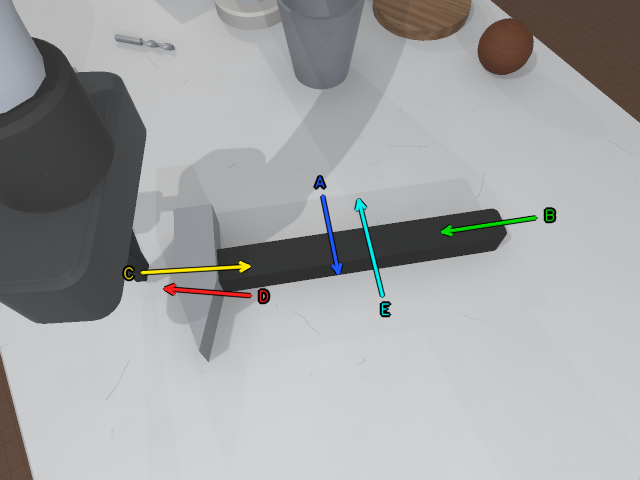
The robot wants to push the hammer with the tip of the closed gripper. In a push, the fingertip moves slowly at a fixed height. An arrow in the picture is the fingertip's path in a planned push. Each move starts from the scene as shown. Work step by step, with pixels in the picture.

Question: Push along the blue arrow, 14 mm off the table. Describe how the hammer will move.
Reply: Center of mass: (218, 265)
Path: (322, 196) to (338, 272)
Looking along the push, its line passes 95 mm left of the center of mass.
Pushing on the left turns it clockwise.
Answer: It slides, and turns clockwise by about 20° (seen from above).

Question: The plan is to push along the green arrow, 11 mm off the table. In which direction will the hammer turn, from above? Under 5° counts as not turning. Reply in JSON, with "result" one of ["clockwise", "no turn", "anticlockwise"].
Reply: Center of mass: (218, 265)
Path: (535, 217) to (442, 231)
Looking along the push, its line passes 2 mm right of the center of mass.
That leaves almost no lever to turn it.
Answer: {"result": "no turn"}
